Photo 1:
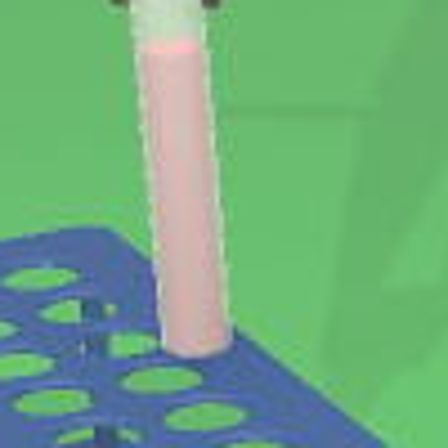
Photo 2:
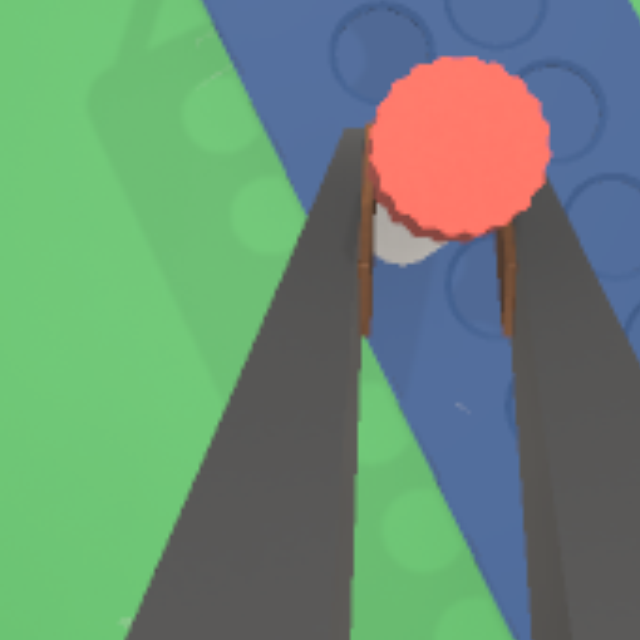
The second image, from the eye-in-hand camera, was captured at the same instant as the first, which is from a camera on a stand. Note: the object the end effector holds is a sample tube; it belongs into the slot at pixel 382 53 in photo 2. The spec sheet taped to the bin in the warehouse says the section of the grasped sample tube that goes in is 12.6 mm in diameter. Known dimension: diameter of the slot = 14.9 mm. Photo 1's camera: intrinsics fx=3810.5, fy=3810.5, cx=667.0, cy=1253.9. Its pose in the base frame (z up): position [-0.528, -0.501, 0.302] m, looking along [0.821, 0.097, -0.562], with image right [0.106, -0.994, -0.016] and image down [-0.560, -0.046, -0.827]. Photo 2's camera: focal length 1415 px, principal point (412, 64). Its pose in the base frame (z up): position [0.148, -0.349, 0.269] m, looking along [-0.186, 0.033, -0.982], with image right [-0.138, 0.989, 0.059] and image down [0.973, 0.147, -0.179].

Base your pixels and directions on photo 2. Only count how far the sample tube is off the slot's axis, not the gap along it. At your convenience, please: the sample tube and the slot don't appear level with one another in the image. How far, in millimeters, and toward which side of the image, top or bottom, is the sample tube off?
Toward the bottom, 27.4 mm
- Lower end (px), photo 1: (197, 347)
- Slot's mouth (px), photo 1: (204, 411)
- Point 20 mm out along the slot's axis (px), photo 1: (195, 303)
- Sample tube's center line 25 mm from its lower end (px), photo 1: (185, 213)
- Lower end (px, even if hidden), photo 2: (401, 224)
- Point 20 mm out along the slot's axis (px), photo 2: (387, 27)
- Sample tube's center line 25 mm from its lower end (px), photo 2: (411, 211)
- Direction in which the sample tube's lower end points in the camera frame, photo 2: [-0.06, 0.18, 0.98]
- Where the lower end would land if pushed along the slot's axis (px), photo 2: (401, 224)
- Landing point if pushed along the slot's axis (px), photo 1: (198, 355)
